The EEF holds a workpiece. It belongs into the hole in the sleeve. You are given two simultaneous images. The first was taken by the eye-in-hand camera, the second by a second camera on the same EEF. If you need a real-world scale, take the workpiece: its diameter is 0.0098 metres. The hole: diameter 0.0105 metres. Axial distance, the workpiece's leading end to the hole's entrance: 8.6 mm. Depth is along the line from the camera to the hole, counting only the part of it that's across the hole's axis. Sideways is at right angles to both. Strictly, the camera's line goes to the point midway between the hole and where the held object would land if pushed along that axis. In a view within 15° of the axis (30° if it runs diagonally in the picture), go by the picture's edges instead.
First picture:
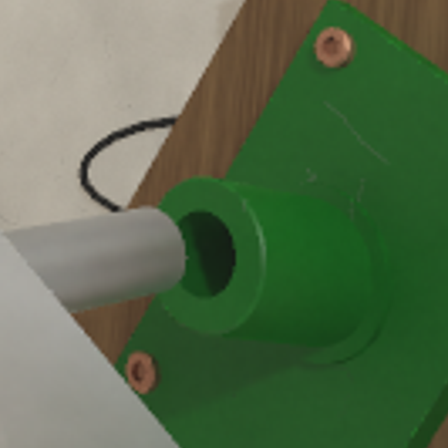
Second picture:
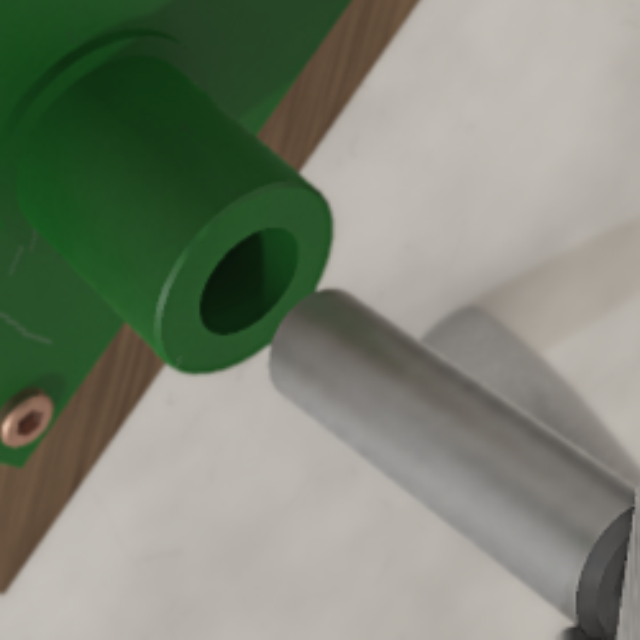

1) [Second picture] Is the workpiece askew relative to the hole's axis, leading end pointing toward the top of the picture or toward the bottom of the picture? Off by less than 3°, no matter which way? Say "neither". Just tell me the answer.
down

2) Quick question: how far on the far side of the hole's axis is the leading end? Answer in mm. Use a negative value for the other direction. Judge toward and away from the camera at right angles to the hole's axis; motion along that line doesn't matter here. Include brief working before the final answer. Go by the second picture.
The second picture: leading end at (310, 339), hole at (250, 281)
The first picture: leading end at (157, 247), hole at (201, 253)
Let g be the gap along the axis, d the offset away from the second picture's camera, and s the offset downward in the second picture
s ≈ 0.1 mm
In the second picture it looks 6.9 mm out along the axis: 0.82 g + 0.58 d = 6.9
In the first picture it looks 0.1 mm across the axis (down is positive): -0.72 d - 0.69 s = 0.1
Solving: g = 8.6 mm, d = -0.2 mm
Answer: -0.2

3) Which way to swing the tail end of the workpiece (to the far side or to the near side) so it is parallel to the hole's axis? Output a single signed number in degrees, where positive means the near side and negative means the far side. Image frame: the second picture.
-12
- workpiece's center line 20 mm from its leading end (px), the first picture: (50, 269)
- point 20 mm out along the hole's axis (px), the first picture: (91, 237)
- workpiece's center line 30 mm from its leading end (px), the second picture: (555, 517)
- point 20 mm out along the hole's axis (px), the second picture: (401, 423)
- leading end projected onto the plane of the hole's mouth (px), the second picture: (248, 281)
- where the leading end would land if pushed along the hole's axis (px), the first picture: (203, 254)
